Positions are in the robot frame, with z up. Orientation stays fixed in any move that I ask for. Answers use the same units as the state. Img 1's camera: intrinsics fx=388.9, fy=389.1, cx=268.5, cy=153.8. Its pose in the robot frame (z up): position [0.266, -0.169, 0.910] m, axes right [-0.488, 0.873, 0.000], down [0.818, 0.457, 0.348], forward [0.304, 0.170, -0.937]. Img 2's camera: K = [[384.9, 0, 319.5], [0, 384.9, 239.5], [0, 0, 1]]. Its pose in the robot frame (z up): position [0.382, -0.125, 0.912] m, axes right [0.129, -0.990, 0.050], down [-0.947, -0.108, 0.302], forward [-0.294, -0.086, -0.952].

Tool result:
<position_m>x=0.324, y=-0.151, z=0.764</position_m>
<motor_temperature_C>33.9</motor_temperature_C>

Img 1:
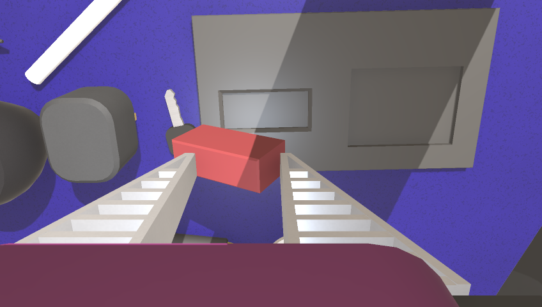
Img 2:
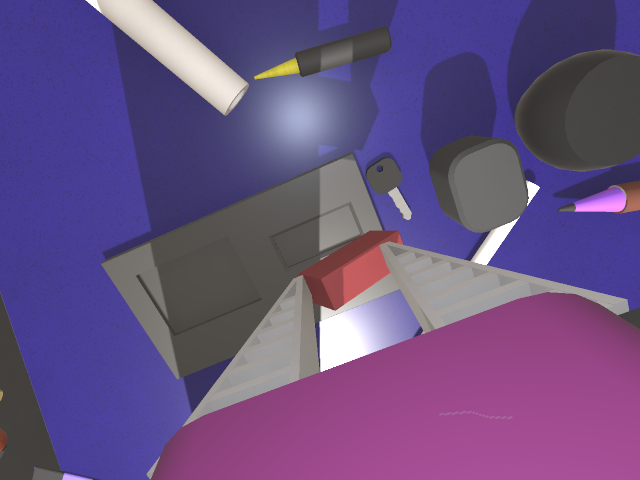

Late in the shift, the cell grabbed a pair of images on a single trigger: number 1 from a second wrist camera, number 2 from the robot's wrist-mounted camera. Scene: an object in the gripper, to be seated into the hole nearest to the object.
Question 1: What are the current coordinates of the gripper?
x=0.324, y=-0.151, z=0.764
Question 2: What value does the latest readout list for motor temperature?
33.9 C
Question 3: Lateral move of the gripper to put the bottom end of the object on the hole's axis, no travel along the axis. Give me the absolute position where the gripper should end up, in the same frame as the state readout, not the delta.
x=0.318, y=-0.144, z=0.764
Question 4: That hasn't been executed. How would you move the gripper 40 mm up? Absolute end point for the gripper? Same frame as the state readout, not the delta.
x=0.324, y=-0.151, z=0.804
